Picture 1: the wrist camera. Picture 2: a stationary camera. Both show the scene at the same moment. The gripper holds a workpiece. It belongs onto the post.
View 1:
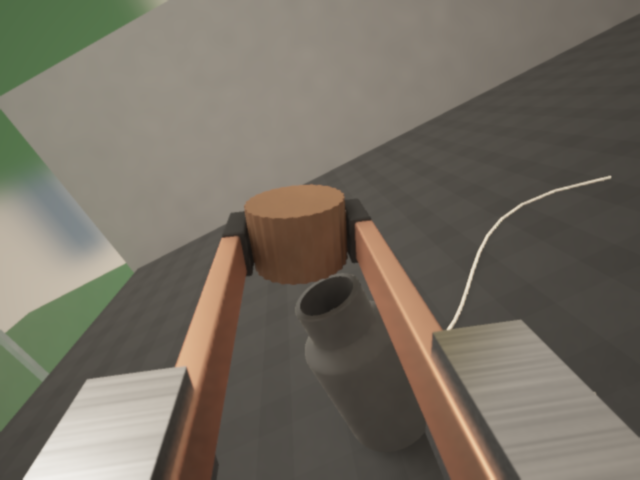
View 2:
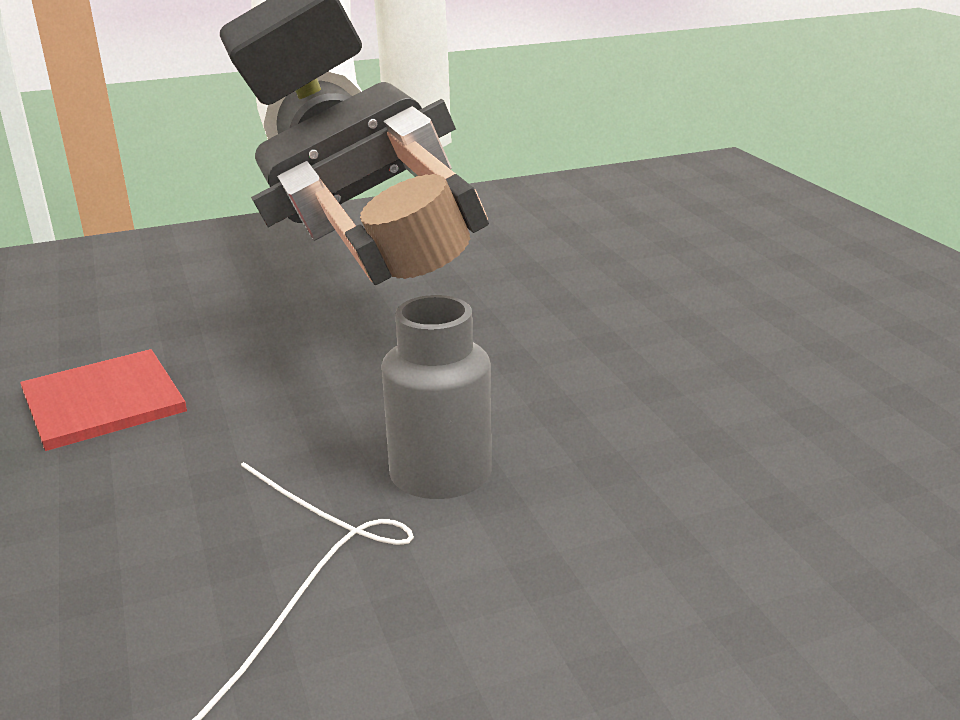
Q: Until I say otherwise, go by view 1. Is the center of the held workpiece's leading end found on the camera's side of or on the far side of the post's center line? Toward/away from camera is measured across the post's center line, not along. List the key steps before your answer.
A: View 1: bottom at [301, 259], post at [326, 294]
View 2: bottom at [428, 252], post at [433, 310]
Let g be the gap along the axis, d the offset away from view 1's camera, and s the offset to the right in view 1
s ≈ -1.7 mm
In view 1 it looks 17.5 mm out along the axis: 0.86 g + 0.51 d = 17.5
In view 2 it looks 24.4 mm out along the axis: 0.9 g - 0.39 d - 0.19 s = 24.4
Solving: g = 24.0 mm, d = -6.2 mm
Final answer: camera's side
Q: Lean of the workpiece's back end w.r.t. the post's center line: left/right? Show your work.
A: Bottom at [301, 259]
20 mm back along its center line: [296, 214]
If it were straight, that would be at [278, 218]
The difference has a component of 17.7 px right
At about 2.57 px/mm, that's 17.7 / 2.57 = 6.9 mm
Its back end leans asin(6.9 / 20) = 20° that way, so its bottom points left
Final answer: right
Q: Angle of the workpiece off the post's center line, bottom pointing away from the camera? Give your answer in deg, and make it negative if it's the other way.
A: 6
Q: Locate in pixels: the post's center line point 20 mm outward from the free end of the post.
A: [306, 259]
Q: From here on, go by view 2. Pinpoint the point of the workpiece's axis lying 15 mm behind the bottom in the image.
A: [413, 222]
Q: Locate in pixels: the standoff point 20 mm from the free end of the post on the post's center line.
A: [431, 267]
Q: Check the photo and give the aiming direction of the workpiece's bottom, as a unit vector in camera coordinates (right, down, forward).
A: [0.37, 0.78, 0.51]
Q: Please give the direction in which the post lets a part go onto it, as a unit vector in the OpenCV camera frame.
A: [0.02, 0.88, 0.48]
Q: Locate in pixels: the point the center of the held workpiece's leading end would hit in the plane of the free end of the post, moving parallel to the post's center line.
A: [430, 304]
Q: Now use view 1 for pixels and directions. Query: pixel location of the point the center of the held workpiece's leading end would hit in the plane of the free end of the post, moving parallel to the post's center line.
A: [326, 303]
